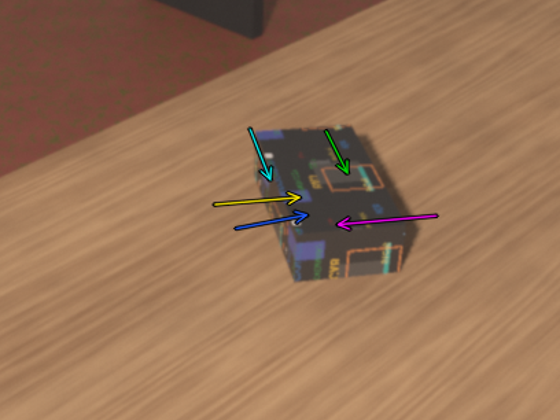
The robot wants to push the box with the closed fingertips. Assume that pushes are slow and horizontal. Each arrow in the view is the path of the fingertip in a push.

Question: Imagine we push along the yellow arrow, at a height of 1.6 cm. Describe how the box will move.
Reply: It slides along with almost no turn.
